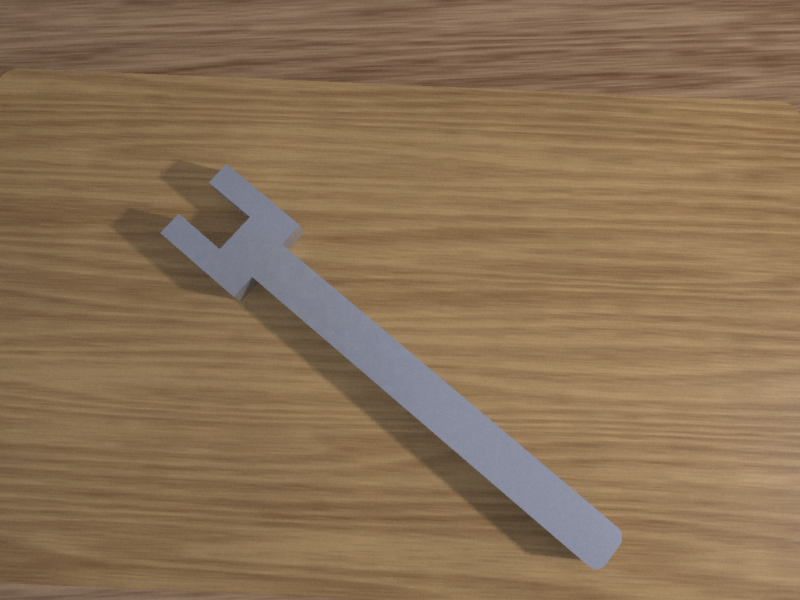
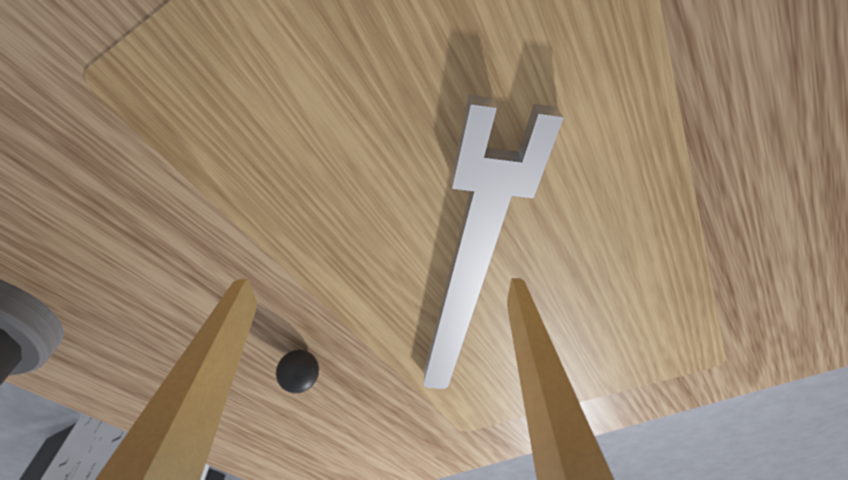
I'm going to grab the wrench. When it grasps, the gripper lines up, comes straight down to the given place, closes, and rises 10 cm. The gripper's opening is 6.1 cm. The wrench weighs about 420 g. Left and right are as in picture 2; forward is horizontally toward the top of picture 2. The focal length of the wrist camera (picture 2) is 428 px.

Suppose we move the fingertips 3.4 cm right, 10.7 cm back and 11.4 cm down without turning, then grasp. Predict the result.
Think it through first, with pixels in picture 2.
Open fingertips: [412, 272] and [513, 271]
Their height above the table: 0.5 cm
Way in: clear.
The fingers overlap it by 0.6 cm from their tips.
Width at the pads: 2.0 cm
Once gripped, the pads press on it about 10° from head-on.
Weight: about 420 g
Center of mass: [467, 269], 0.3 cm horizontally from the middle of where it's gripped
The pads can hold that.
Answer: It's held firmly, and lifts cleanly.
